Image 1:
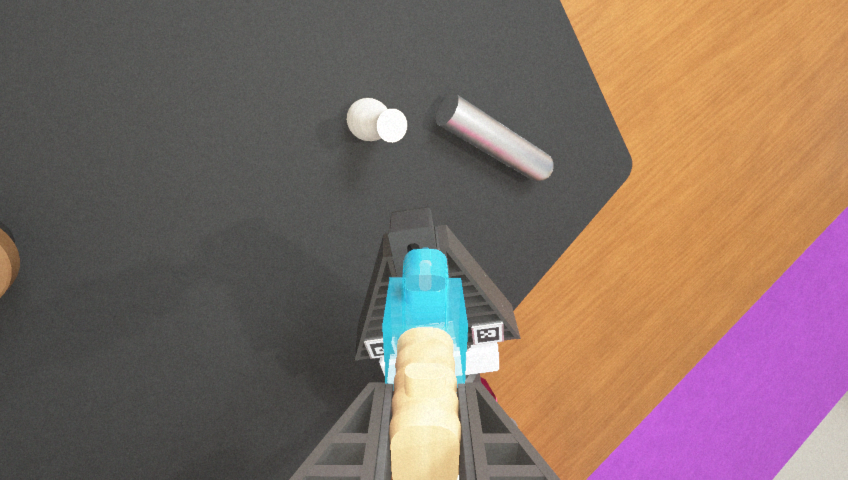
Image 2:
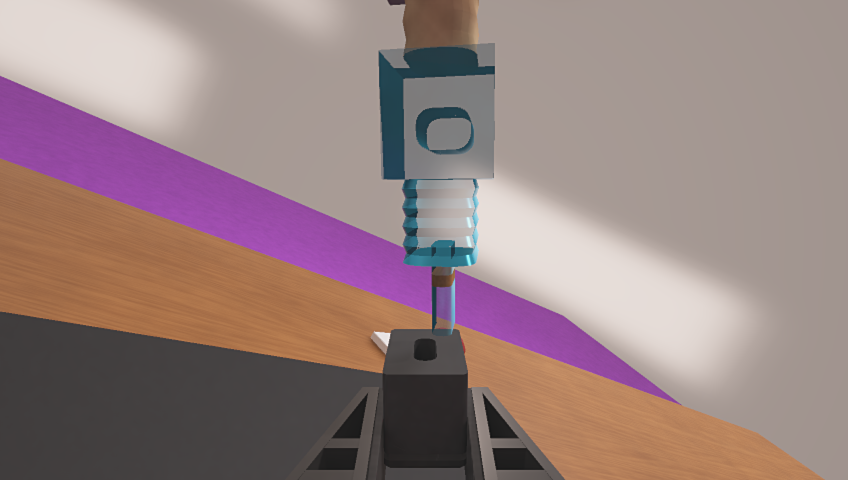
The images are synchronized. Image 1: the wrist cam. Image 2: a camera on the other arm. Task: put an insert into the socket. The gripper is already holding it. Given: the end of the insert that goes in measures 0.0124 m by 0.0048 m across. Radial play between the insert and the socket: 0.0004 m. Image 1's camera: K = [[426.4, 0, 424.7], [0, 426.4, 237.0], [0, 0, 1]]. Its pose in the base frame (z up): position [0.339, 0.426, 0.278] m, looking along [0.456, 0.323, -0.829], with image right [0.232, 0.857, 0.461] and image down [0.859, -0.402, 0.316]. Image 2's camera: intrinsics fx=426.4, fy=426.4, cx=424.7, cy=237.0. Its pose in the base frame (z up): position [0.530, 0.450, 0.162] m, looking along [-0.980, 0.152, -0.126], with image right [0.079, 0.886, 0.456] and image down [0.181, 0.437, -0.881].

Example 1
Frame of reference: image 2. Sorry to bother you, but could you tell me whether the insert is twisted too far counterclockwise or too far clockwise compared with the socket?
Clockwise
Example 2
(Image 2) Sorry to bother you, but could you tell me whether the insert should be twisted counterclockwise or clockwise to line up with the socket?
Counterclockwise
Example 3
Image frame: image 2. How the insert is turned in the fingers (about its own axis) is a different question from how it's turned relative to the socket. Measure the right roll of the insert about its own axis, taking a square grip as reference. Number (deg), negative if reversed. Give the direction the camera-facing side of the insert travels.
0
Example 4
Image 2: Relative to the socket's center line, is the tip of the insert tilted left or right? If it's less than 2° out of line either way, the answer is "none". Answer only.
none
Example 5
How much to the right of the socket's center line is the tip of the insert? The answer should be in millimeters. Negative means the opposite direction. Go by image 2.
4.7
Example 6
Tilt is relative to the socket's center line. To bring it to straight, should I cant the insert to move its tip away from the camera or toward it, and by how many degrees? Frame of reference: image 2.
Tip away from the camera, 2°
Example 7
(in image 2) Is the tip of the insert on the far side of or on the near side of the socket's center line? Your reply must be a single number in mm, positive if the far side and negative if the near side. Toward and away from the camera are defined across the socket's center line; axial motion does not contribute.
0.7
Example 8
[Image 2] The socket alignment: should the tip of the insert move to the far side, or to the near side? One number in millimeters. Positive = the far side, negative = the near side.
-0.7
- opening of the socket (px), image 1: (414, 256)
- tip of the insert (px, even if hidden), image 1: (425, 259)
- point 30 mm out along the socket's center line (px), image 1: (414, 295)
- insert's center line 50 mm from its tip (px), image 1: (425, 332)
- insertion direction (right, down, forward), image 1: [-0.02, -0.45, 0.89]
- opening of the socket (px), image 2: (425, 348)
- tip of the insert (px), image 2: (443, 327)
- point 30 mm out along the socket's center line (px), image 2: (425, 230)
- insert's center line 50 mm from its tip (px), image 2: (442, 121)
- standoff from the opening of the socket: 5.3 mm
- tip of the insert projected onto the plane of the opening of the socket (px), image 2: (443, 347)
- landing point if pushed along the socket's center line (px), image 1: (425, 253)
